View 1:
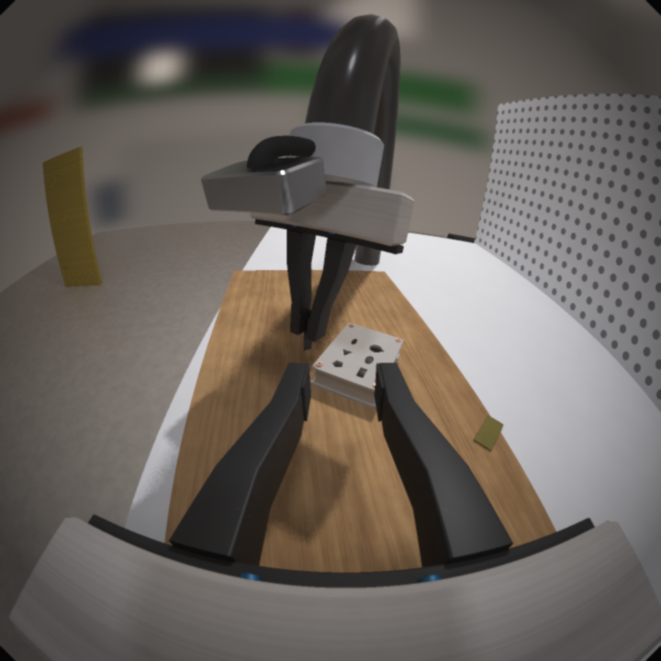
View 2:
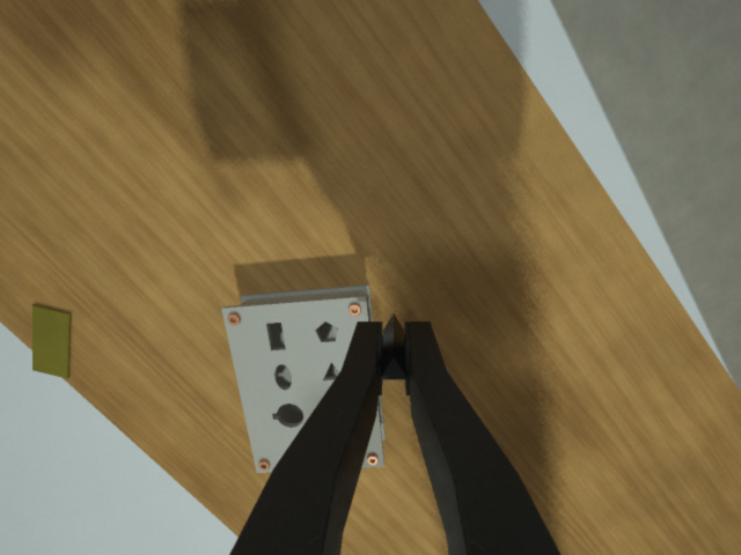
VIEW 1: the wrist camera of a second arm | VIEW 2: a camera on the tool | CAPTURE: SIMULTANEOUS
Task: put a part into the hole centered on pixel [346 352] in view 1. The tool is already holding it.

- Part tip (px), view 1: [306, 348]
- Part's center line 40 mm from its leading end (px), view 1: [307, 312]
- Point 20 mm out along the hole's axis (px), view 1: [348, 336]
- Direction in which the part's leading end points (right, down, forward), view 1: [-0.08, 0.83, 0.55]
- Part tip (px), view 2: [393, 324]
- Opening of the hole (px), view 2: [332, 374]
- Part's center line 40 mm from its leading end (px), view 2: [393, 368]
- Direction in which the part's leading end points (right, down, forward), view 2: [0.04, -0.24, 0.97]
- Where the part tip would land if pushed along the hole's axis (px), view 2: [393, 316]
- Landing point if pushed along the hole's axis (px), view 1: [306, 356]

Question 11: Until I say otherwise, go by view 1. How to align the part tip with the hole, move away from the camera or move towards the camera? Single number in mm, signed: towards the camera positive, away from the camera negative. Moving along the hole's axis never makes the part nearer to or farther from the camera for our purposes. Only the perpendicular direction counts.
-12.3

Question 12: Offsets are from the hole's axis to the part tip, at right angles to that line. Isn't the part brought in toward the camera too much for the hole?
Yes

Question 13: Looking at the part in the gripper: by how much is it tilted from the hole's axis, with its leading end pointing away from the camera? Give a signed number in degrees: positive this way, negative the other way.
0

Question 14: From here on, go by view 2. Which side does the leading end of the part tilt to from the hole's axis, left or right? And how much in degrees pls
0 degrees
